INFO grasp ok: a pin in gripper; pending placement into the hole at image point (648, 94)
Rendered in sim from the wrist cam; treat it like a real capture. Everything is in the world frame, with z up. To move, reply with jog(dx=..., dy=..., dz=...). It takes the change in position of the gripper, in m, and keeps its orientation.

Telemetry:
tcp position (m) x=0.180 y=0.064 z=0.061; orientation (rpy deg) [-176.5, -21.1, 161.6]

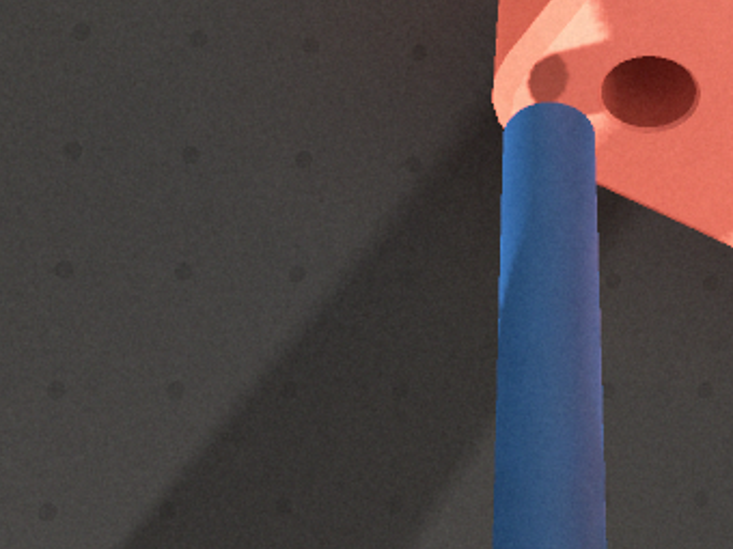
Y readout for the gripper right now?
0.064 m
